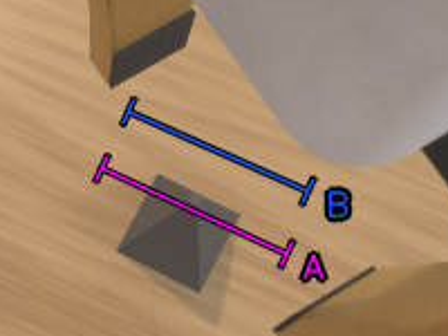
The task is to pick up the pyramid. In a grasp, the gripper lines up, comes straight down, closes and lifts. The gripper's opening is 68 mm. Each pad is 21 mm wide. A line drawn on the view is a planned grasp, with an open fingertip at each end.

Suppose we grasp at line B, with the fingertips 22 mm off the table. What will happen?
The fingers miss it, and close on air.
